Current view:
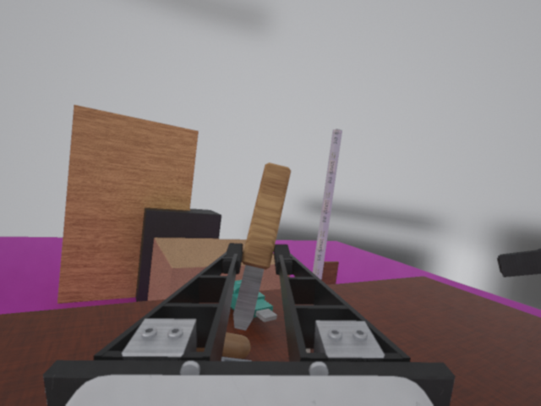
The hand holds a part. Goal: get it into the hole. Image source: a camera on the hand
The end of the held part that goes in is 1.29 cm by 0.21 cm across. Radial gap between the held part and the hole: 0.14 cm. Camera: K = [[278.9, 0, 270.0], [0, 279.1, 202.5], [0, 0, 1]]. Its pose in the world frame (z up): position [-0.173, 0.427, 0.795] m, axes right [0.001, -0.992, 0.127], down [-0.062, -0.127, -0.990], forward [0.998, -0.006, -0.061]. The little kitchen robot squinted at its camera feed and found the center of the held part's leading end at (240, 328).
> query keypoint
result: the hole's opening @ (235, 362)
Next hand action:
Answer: Swing the part's top 7° left and 15° towards the camera, pivoting on its tip. Shift the part 1 mm away from the camera. Then push it straight in.

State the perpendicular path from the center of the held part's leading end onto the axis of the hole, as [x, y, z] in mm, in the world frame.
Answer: [1.0, 0.1, 0.0]

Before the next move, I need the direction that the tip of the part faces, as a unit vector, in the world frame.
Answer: [-0.26, 0.10, -0.96]

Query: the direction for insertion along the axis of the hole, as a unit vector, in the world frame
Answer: [0.00, 0.00, -1.00]

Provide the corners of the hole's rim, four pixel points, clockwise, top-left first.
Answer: (224, 359), (248, 362), (247, 366), (223, 363)

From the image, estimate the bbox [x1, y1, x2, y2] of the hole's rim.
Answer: [223, 359, 248, 366]

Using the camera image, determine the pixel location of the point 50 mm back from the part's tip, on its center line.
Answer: (258, 252)

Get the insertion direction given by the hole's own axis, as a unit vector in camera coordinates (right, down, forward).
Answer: [-0.13, 0.99, 0.06]

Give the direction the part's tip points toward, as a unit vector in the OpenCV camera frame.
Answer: [-0.22, 0.95, -0.20]

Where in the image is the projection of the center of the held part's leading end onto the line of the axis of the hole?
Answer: (240, 328)

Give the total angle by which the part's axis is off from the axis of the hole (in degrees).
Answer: 16°

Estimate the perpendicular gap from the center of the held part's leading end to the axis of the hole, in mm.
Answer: 1 mm
